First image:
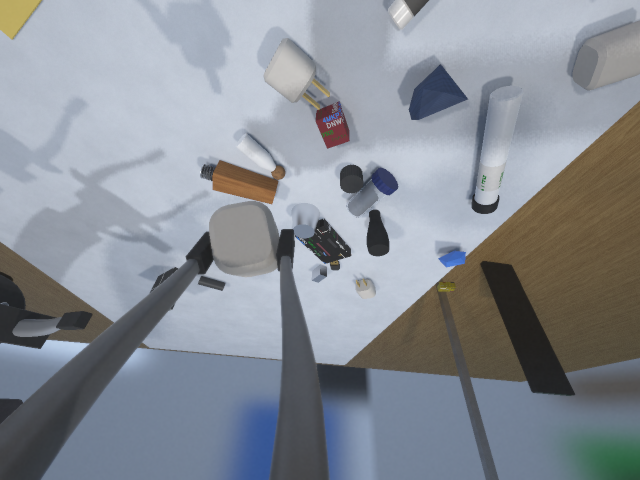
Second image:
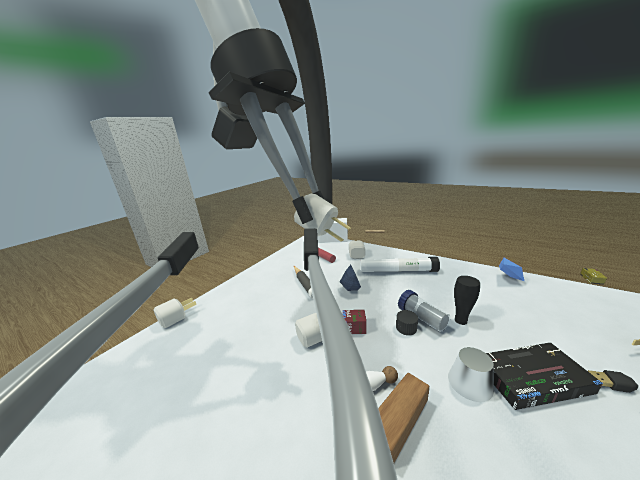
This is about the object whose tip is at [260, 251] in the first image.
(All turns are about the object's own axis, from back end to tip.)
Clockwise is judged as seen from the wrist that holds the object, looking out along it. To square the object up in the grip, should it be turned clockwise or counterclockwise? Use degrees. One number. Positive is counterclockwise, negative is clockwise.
-10
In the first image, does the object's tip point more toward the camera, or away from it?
away
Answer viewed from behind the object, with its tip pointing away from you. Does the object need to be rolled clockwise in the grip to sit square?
yes
